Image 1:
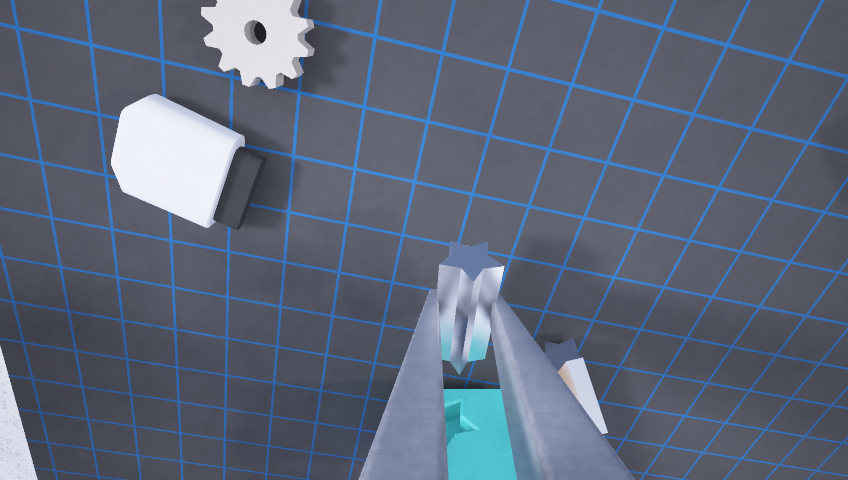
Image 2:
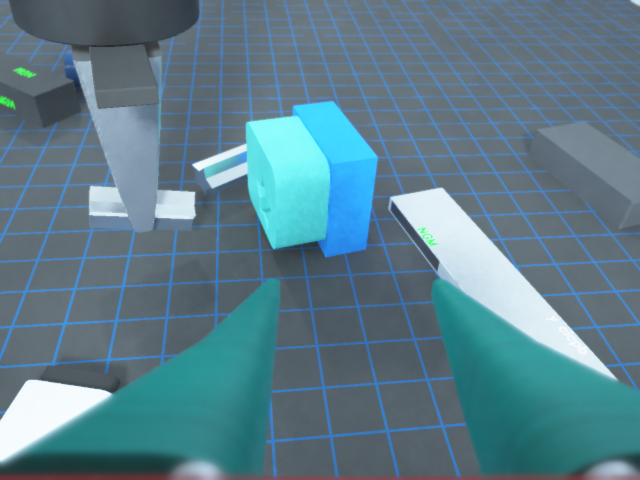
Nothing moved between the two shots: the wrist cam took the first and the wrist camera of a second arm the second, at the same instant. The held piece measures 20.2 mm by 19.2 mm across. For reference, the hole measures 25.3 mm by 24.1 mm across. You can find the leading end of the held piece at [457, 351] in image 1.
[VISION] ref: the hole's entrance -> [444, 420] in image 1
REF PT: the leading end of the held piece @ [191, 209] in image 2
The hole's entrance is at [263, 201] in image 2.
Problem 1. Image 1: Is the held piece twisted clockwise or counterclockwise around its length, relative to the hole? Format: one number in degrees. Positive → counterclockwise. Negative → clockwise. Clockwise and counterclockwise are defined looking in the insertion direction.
0

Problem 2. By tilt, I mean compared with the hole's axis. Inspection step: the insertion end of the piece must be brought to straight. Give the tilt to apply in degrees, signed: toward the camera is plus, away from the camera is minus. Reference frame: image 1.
13°

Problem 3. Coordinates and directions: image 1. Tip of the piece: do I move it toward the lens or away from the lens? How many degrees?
Toward the lens, 13°

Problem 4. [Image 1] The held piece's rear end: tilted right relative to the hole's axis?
yes

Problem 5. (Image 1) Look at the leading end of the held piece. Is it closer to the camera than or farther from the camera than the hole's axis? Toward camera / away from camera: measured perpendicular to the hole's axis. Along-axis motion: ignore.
farther

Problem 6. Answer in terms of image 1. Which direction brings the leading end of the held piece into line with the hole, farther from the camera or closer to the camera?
closer

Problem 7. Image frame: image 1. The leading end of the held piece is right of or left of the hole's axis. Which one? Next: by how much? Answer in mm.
4.6 mm right

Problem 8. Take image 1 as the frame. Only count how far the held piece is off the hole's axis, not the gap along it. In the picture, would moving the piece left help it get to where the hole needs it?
Yes

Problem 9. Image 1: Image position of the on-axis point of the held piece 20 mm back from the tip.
[462, 316]

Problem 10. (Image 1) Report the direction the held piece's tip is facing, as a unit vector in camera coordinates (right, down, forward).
[-0.04, 0.77, 0.64]

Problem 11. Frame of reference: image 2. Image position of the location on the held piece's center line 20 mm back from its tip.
[150, 207]

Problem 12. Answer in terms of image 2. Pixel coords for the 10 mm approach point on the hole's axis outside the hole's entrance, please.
[244, 204]

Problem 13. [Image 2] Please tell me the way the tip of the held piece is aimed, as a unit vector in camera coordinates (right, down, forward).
[0.91, 0.02, 0.40]

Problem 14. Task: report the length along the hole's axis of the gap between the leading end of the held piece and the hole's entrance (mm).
35.8

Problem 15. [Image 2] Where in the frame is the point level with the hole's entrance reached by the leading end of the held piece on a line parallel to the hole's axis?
[260, 198]

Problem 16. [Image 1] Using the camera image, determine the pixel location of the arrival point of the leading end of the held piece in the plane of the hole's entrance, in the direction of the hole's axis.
[455, 417]
